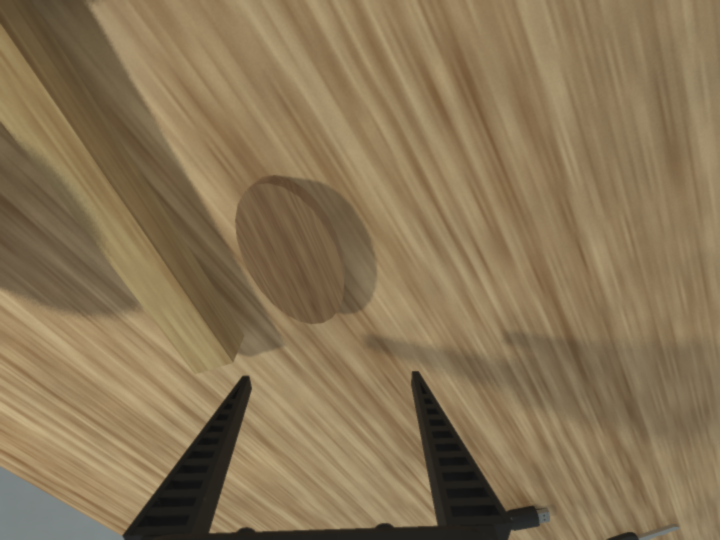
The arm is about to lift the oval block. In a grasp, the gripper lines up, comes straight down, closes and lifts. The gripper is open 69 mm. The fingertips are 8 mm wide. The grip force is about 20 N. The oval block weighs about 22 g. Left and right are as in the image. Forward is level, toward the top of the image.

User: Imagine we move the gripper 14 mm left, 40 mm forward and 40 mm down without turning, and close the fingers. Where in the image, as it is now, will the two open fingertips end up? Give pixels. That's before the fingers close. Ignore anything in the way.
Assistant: (229, 257) and (375, 254)

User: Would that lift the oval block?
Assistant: Yes

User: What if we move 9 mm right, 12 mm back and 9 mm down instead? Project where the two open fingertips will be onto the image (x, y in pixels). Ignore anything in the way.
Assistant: (279, 386) and (426, 382)

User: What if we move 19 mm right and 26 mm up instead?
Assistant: (285, 433) and (473, 428)

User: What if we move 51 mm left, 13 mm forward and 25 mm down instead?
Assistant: (150, 323) and (297, 320)

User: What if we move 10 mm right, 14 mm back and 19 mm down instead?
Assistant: (284, 374) and (424, 370)

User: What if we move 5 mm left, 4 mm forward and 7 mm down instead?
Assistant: (242, 363) and (398, 359)

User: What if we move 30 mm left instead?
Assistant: (179, 383) and (341, 379)

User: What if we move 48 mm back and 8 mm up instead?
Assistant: (260, 470) and (407, 466)
